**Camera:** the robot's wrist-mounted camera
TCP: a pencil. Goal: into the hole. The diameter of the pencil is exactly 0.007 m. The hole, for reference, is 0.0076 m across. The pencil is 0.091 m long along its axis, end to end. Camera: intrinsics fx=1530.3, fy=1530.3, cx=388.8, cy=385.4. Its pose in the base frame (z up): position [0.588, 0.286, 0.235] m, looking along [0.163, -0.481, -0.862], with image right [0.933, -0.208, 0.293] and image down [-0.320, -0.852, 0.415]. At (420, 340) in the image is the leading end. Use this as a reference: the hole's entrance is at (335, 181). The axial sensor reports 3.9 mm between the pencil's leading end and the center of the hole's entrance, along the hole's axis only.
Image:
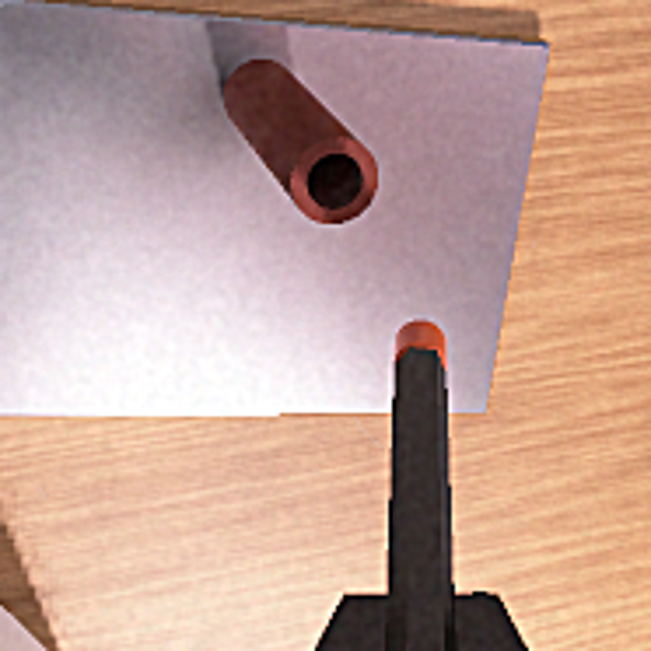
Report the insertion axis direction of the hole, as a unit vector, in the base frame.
[0.00, 0.00, -1.00]
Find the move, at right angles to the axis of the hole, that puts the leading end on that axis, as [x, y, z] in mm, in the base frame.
[-5.5, 24.3, 0.0]
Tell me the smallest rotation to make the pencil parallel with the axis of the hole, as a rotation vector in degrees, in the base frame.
[3, 18, 0]
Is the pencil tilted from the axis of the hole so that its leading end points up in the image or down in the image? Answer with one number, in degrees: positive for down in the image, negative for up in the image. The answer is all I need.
-1
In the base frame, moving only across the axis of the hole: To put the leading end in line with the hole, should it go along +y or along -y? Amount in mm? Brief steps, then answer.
Move right ≈ -10.7 mm, along [0.98, -0.22, 0.00]
Move down in the image ≈ -22.5 mm, along [-0.22, -0.98, 0.00]
y: -10.7 × -0.22 + -22.5 × -0.98 = 24.4 mm
Final answer: +y, 24.4 mm
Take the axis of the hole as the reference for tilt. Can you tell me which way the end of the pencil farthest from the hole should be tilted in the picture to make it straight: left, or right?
Right
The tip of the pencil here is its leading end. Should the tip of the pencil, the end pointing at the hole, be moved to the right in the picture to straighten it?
No
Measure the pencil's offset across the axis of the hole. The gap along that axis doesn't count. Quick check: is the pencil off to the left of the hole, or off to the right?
It's off to the right.
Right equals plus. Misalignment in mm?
10.7 mm
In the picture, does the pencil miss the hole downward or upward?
It misses downward in the picture.
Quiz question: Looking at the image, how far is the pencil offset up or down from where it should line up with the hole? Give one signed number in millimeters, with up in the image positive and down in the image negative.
-22.5 mm
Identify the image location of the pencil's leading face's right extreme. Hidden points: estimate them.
(438, 340)
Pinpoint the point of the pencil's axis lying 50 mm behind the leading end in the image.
(420, 535)
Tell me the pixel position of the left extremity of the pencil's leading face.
(402, 340)
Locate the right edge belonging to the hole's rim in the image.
(363, 178)
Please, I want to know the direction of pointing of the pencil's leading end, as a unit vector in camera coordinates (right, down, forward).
[0.02, -0.45, 0.89]
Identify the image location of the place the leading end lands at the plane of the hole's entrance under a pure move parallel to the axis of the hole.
(411, 329)
